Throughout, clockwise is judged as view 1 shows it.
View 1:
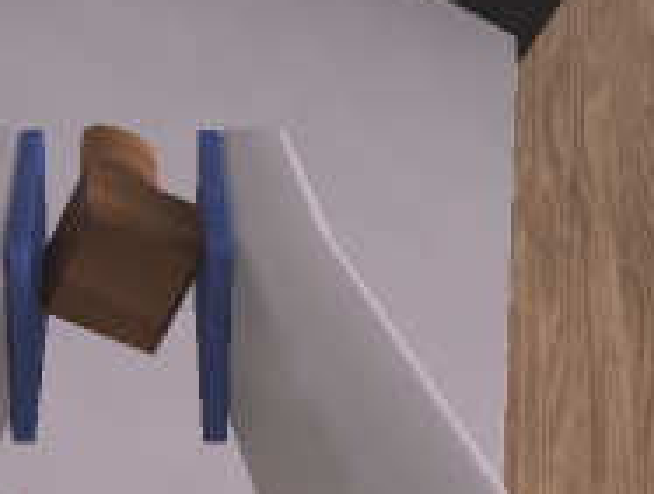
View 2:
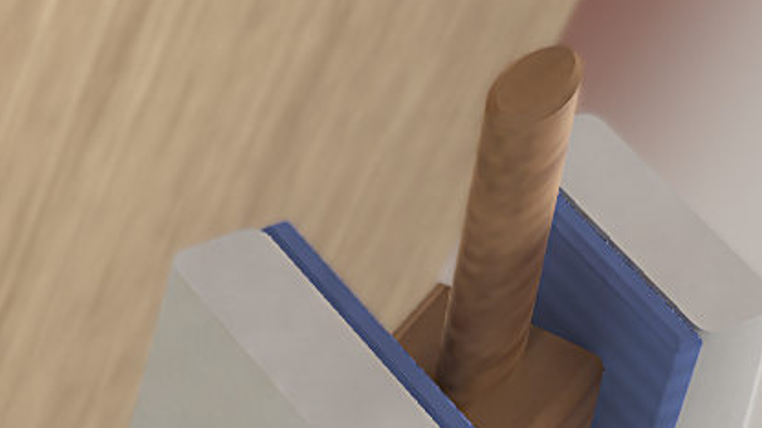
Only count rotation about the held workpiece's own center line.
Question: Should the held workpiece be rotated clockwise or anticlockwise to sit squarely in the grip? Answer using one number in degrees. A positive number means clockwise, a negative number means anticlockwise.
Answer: -25
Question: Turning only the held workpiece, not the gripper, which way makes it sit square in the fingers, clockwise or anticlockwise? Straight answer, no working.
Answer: anticlockwise
